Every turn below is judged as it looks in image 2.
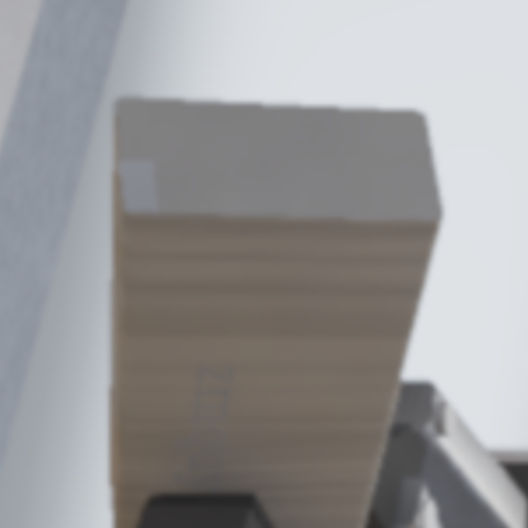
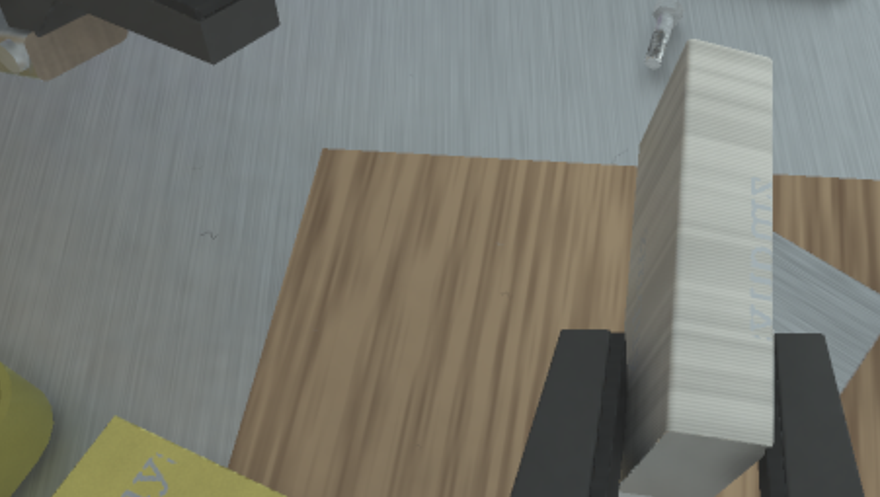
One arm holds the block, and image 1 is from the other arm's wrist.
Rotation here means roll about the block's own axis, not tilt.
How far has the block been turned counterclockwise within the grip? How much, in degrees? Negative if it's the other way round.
-18

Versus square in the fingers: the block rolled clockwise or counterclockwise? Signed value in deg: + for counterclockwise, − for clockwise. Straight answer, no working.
-18

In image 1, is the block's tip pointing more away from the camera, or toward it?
Toward
